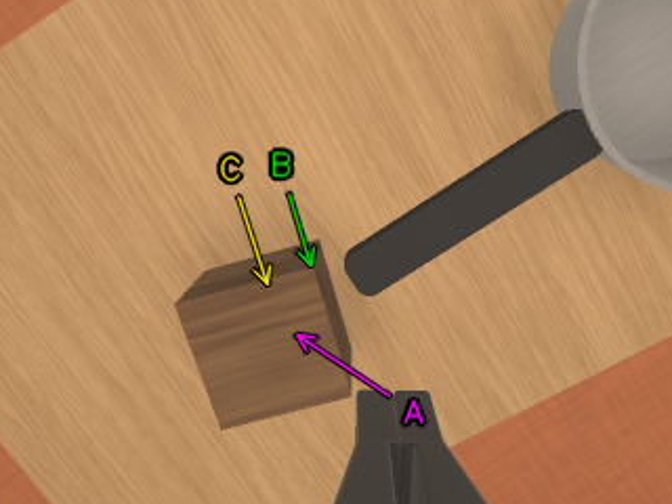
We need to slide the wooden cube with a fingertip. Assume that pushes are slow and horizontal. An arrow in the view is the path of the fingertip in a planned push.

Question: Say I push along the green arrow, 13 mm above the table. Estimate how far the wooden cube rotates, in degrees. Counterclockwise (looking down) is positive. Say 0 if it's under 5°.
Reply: -20
